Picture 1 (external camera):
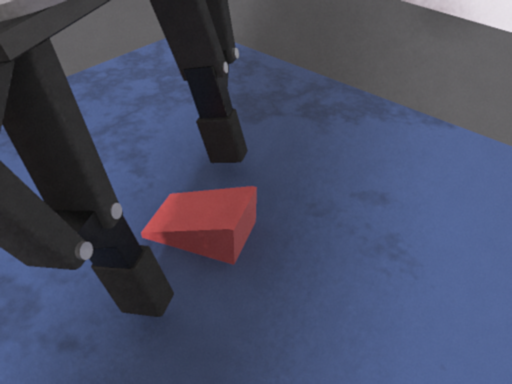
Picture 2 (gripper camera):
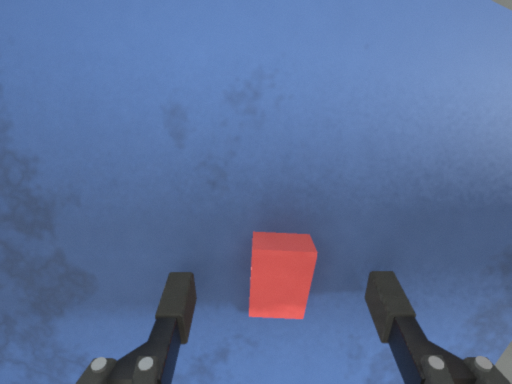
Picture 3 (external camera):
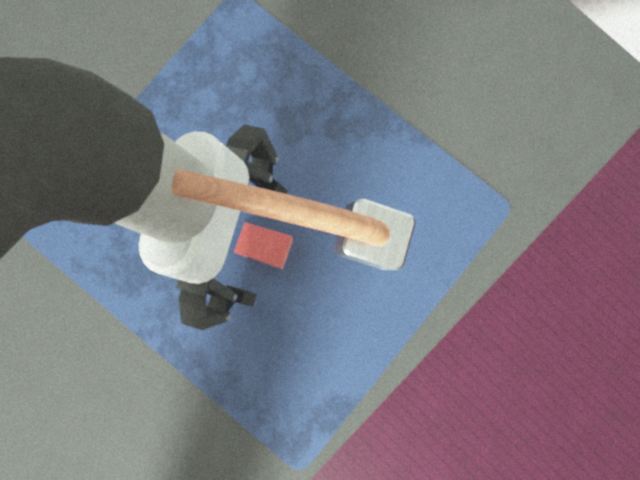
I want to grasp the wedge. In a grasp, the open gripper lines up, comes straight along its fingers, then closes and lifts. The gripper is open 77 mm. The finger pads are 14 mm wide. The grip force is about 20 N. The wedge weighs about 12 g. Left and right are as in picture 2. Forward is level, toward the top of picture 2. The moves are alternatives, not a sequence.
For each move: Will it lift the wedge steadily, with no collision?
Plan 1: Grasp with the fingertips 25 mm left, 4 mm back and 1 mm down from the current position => No
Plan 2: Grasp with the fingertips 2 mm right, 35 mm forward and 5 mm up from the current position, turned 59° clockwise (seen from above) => No
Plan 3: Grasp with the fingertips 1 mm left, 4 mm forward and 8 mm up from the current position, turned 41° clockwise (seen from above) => No
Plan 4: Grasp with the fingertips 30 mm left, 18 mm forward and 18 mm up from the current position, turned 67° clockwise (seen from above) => No
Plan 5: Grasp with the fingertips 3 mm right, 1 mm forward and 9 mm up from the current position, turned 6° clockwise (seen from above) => No
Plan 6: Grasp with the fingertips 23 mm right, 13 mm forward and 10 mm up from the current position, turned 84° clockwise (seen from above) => No
